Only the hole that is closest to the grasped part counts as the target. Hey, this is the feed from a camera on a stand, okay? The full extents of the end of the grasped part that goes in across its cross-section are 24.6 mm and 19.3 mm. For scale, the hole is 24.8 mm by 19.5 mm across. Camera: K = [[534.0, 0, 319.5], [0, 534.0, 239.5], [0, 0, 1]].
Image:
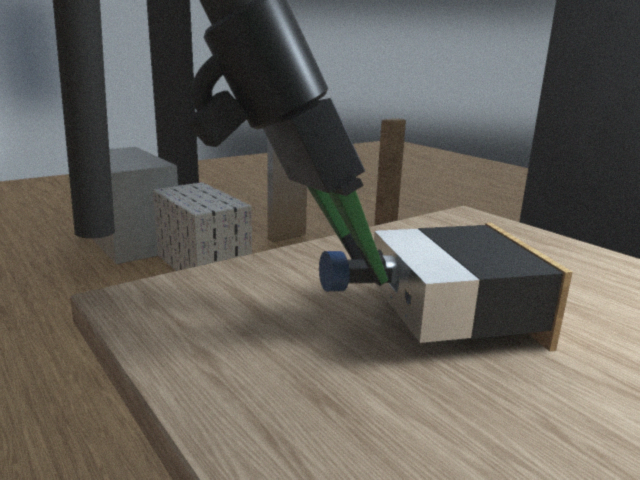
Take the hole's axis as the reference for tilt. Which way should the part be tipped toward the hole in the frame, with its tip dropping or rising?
rising
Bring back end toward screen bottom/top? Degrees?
Toward screen bottom, 3°
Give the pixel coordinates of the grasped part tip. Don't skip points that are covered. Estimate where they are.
(391, 271)
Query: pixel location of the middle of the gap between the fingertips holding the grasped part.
(372, 275)
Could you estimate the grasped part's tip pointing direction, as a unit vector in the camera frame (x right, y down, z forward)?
[0.96, 0.01, 0.28]
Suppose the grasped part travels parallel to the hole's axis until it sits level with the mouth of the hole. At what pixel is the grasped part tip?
(393, 270)
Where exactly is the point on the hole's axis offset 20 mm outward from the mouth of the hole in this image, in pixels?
(369, 281)
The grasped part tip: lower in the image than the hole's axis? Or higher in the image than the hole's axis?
higher
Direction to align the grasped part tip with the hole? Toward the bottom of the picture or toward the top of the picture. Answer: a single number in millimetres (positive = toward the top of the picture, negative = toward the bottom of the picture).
-6.7
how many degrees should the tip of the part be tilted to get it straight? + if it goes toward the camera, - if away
+4°
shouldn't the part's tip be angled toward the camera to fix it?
yes
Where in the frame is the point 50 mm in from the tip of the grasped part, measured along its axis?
(331, 271)
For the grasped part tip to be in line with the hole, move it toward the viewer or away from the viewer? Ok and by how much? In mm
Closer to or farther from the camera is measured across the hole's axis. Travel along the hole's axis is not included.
Can't tell exactly from this view: somewhere between 0.0 mm and 10.0 mm away. I'd look again from closer, or from another side.
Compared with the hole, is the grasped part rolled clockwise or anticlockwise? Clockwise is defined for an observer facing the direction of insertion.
anticlockwise
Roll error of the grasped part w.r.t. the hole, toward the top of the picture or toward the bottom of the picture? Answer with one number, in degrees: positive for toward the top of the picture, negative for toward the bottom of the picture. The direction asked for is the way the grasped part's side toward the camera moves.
+9
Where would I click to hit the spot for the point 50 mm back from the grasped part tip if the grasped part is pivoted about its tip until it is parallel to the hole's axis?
(330, 275)
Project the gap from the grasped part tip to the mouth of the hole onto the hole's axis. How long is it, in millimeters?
1.6 mm
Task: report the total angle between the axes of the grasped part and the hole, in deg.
5 degrees
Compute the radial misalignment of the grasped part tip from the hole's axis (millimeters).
7.5 mm
